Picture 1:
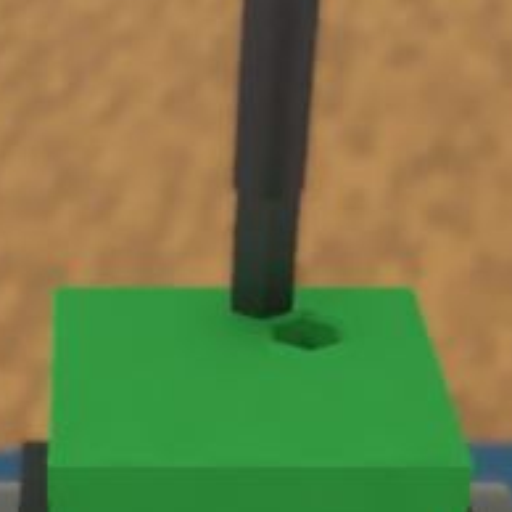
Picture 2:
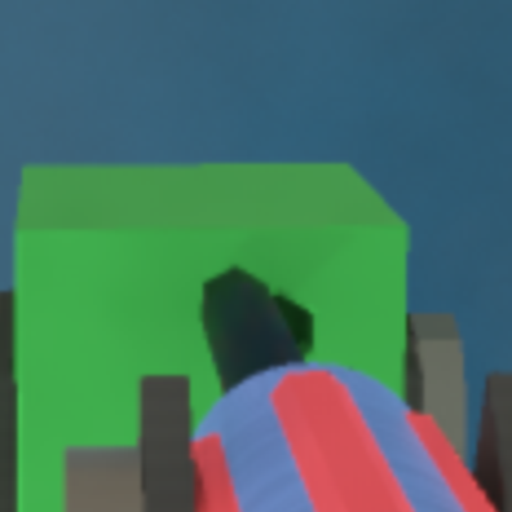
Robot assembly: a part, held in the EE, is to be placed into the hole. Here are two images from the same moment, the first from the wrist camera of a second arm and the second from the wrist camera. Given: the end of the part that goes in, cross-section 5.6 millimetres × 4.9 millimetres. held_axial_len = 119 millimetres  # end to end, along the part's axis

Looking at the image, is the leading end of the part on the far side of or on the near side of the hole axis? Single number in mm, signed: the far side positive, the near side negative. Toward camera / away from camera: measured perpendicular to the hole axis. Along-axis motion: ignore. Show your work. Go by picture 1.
Leading end at [260, 306], hole at [306, 329]
Gap along the axis ≈ 0.8 mm
Pushed straight in, it lands at [259, 314]
Its miss has a component of 12.1 px to the far side
Scale that way ≈ 5.79 px/mm
Offset = 12.1 / 5.79 = 2.1 mm
=> 2.1
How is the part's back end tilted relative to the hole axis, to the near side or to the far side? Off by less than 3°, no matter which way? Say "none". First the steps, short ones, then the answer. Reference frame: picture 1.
Leading end at [260, 306]
10 mm back along its center line: [268, 185]
If it were straight, that would be at [268, 185]
The difference has a component of 0.0 px to the far side
At about 5.22 px/mm, that's 0.0 / 5.22 = 0.0 mm
Its back end leans asin(0.0 / 10) = 0° that way
=> none
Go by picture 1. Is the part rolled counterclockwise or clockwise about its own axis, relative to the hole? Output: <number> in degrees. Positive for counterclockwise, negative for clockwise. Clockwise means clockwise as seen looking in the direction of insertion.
-2
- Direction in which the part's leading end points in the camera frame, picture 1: [0.01, 0.81, 0.59]
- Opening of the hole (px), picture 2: [278, 333]
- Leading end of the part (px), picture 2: [234, 301]
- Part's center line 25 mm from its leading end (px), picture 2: [254, 352]
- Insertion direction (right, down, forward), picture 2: [0.03, -0.25, 0.97]
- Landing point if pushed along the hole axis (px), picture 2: [233, 300]
